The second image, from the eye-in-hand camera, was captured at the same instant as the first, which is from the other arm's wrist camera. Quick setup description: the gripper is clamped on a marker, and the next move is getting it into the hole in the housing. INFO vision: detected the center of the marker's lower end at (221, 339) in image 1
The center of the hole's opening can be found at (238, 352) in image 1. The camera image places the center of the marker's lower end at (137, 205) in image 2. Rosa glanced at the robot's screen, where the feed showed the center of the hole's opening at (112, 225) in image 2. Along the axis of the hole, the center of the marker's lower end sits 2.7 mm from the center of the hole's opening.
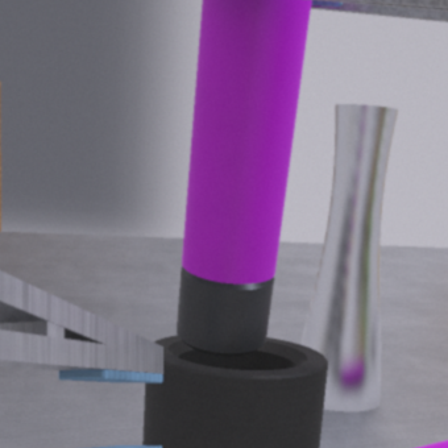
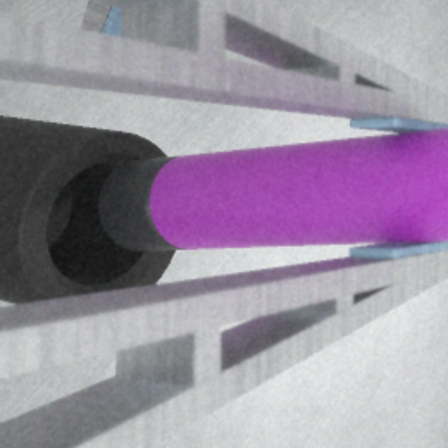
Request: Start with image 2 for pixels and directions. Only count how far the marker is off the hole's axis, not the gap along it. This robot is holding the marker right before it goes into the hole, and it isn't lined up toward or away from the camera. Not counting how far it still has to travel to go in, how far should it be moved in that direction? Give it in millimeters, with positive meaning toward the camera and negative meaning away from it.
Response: +1.4 mm
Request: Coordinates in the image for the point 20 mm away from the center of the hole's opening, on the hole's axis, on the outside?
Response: (206, 242)
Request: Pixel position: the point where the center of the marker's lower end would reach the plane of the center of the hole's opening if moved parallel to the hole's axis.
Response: (125, 203)
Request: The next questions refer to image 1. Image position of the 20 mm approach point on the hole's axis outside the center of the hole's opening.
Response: (246, 235)
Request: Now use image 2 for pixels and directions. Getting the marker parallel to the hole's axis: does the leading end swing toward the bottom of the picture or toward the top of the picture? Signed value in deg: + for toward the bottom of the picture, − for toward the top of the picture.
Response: -9
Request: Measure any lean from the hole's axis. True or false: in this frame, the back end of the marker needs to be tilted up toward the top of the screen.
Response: False
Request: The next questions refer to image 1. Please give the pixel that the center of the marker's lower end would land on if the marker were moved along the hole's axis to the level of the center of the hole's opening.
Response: (219, 354)
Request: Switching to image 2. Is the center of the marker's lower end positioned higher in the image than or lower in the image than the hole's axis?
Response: higher
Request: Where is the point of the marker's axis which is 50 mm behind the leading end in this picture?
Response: (379, 189)
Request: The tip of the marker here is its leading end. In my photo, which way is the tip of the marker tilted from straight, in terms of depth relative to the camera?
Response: Away from the camera
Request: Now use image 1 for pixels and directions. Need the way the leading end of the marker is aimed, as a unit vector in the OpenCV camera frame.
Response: [-0.12, 0.89, 0.45]
